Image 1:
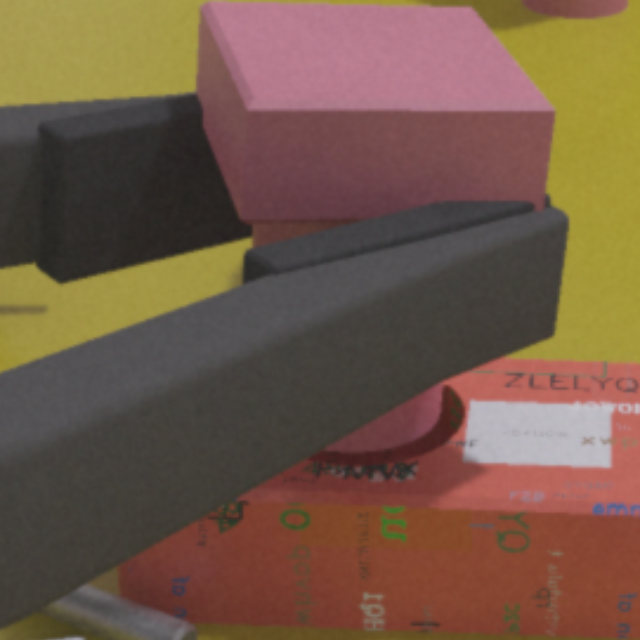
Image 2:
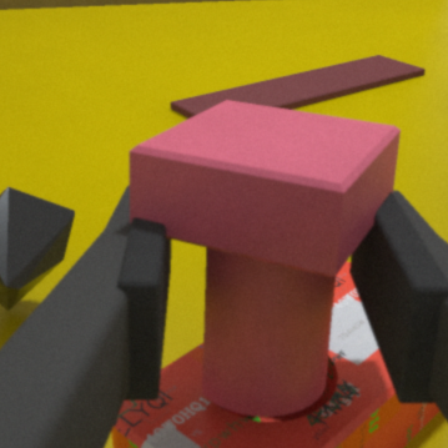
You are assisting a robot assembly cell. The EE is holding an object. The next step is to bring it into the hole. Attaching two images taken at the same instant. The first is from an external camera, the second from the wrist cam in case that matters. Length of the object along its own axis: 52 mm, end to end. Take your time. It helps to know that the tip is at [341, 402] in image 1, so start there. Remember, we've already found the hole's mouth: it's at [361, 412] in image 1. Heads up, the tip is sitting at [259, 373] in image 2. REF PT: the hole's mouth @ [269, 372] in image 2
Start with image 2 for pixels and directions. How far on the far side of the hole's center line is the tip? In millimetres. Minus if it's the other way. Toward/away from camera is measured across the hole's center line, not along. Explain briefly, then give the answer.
Image 2: tip at [259, 373], hole at [269, 372]
Image 1: tip at [341, 402], hole at [361, 412]
Let g be the gap along the axis, d the offset away from image 2's camera, and s the offset to the right in image 2
s ≈ -1.9 mm
In image 2 it looks -0.2 mm out along the axis: 0.77 g + 0.64 d = -0.2
In image 1 it looks -2.7 mm across the axis (right is positive): 0.83 d + 0.56 s = -2.7
Solving: g = 1.4 mm, d = -2.0 mm
So: -2.0
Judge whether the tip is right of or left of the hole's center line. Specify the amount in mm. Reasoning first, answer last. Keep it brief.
Tip at [259, 373], hole at [269, 372]
Gap along the axis ≈ 1.4 mm
Pushed straight in, it lands at [259, 378]
Its miss has a component of 9.1 px left
Scale that way ≈ 4.78 px/mm
Offset = 9.1 / 4.78 = 1.9 mm
So: Left, 1.9 mm
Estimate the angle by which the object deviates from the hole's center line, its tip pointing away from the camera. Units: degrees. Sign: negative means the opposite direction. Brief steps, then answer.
If it were straight, the object would be seen about 50° from end-on
It's seen about 55° from end-on
Its tail end leans 55 - 50 = 5° farther from the camera, so its tip points closer to the camera
So: -5
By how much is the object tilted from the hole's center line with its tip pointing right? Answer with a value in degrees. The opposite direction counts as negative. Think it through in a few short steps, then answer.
Tip at [259, 373]
50 mm back along its center line: [273, 144]
If it were straight, that would be at [262, 151]
The difference has a component of 10.5 px right
At about 5.51 px/mm, that's 10.5 / 5.51 = 1.9 mm
Its tail end leans asin(1.9 / 50) = 2° that way, so its tip points left
So: -2
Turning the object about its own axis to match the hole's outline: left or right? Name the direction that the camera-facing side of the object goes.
Left
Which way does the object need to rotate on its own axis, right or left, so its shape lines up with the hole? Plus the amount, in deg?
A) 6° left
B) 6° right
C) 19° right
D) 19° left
D
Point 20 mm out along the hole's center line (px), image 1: [360, 283]
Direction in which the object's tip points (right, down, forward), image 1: [-0.13, 0.90, 0.41]
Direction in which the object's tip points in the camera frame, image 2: [-0.04, 0.94, 0.35]
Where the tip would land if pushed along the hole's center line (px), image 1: [342, 410]
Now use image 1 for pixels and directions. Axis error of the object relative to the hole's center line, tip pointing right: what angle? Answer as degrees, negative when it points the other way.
-5
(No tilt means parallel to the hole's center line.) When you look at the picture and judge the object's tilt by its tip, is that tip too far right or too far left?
The tip is too far left.
